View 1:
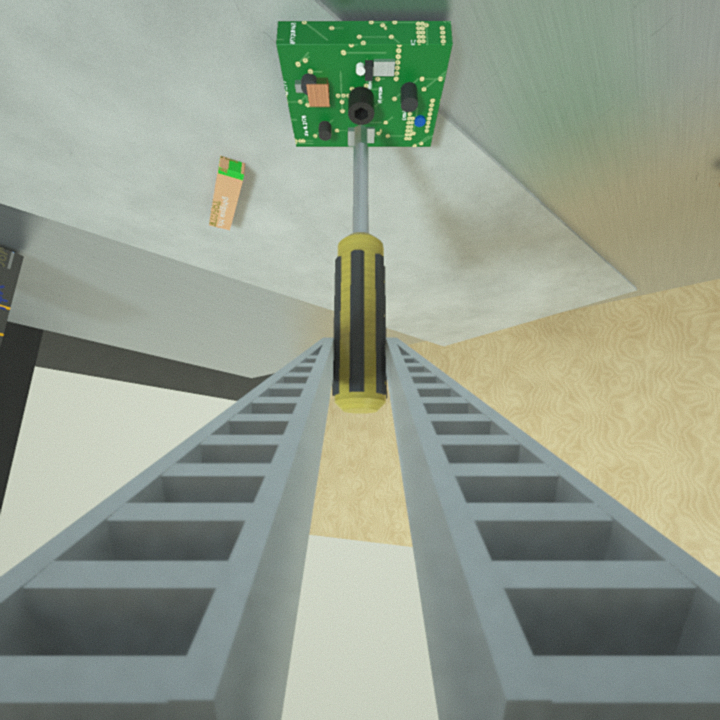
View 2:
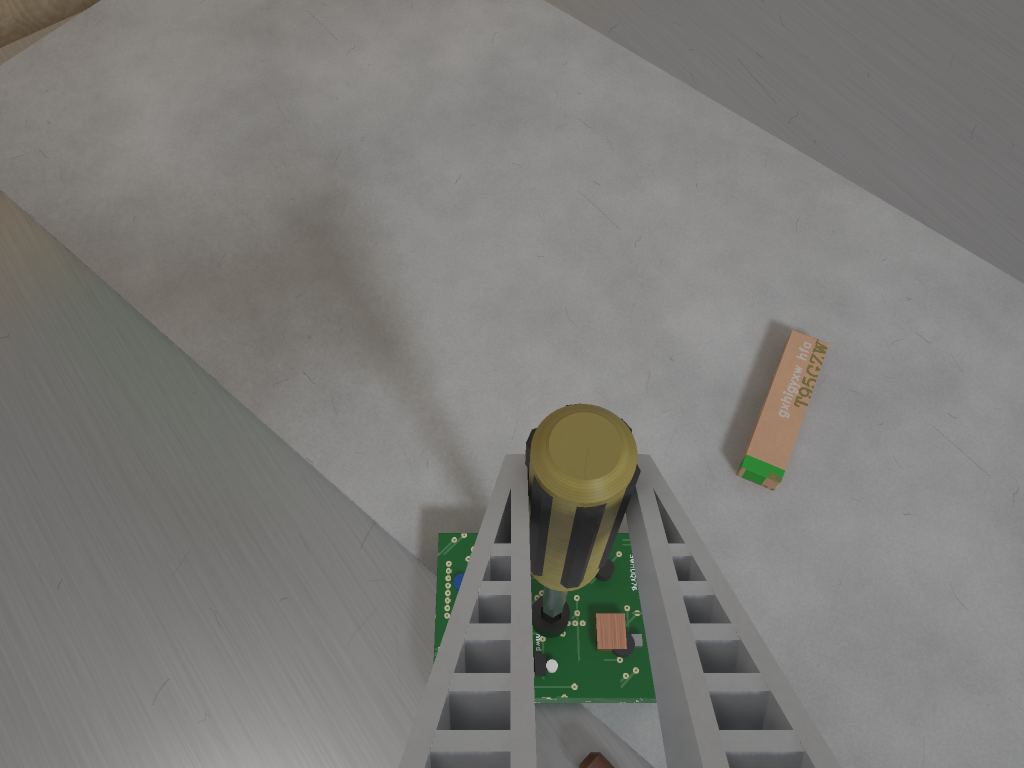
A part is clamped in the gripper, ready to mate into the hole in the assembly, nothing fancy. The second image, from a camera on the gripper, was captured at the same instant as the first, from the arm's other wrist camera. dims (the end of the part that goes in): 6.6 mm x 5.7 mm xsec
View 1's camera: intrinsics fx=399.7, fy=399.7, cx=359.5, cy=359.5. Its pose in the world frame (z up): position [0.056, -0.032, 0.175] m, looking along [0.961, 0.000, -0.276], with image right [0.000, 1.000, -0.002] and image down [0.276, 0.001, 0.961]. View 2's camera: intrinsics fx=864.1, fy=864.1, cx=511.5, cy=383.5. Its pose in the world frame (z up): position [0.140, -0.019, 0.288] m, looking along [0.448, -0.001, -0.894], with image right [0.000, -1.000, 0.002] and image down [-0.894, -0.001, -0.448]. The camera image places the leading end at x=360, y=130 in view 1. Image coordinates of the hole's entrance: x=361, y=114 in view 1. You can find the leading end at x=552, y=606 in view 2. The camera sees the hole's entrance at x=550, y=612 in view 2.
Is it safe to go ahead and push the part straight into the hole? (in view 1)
Yes. It's lined up and straight, so guide it straight in.
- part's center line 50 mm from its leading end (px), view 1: x=360, y=230
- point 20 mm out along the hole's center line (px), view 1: x=361, y=151
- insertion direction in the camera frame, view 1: [0.00, -0.96, 0.28]
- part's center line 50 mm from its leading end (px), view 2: x=561, y=561
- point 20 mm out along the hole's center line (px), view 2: x=553, y=598
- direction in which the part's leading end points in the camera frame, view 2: [0.00, 0.45, 0.89]
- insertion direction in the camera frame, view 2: [0.00, 0.45, 0.89]
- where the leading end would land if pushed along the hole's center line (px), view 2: x=551, y=612
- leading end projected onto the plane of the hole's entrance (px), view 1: x=361, y=114
